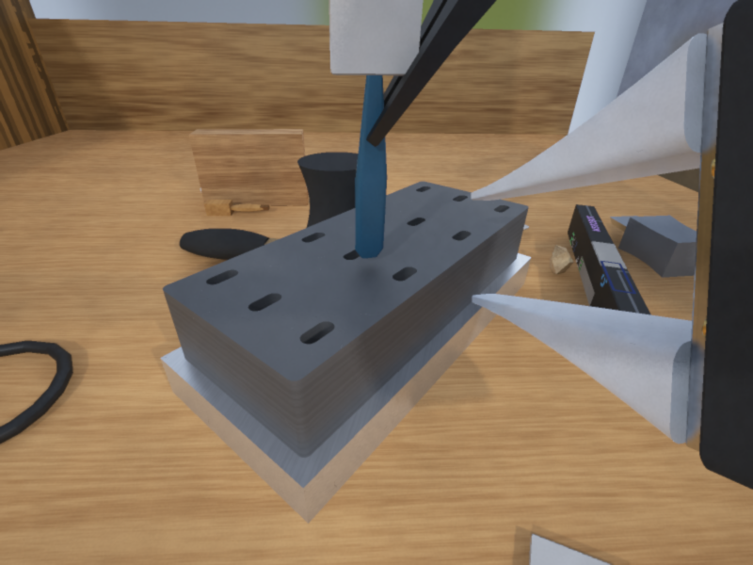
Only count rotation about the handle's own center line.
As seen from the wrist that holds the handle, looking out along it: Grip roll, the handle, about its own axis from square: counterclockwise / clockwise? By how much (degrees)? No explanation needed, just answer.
0°
